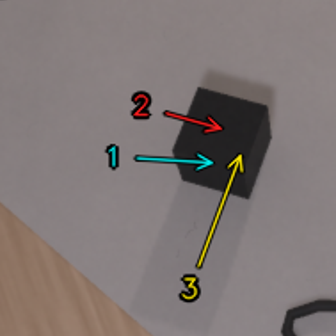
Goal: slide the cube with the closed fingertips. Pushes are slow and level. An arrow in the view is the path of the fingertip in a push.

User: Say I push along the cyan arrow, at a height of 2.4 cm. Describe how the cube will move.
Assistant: It slides, and turns counterclockwise by about 25° (seen from above).

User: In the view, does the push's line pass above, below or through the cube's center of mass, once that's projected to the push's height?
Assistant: Below it

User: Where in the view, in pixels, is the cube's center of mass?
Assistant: (223, 143)

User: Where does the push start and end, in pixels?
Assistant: From (136, 158) to (211, 162)
